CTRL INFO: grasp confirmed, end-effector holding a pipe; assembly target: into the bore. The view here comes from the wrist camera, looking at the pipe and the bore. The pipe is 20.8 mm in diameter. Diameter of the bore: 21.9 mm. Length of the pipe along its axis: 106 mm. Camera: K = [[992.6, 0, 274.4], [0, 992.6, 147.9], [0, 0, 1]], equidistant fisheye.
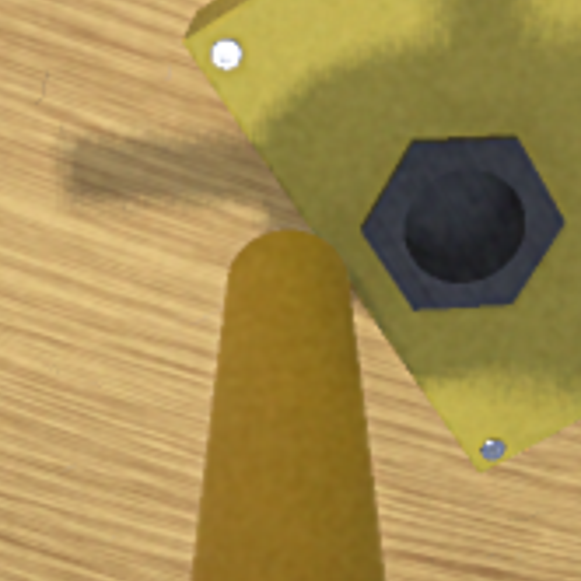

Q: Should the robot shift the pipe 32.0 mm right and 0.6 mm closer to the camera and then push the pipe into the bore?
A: Yes. It's already straight, so go ahead.
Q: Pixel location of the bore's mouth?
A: [465, 227]
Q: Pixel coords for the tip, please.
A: [288, 285]
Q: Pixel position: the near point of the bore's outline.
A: [456, 170]
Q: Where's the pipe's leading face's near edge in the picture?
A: [274, 230]
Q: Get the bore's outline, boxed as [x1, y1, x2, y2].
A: [404, 169, 525, 283]
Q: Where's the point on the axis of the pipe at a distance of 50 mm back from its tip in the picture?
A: [288, 462]
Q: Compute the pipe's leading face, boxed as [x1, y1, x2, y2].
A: [227, 229, 348, 338]
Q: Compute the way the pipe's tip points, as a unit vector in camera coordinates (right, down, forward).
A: [0.01, -0.32, 0.95]
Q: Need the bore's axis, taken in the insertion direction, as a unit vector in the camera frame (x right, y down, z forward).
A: [0.01, -0.32, 0.95]
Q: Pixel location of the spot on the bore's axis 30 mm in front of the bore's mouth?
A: [498, 307]
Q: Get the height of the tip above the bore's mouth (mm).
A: 7.1 mm
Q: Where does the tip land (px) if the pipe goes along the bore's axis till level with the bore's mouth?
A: [288, 267]
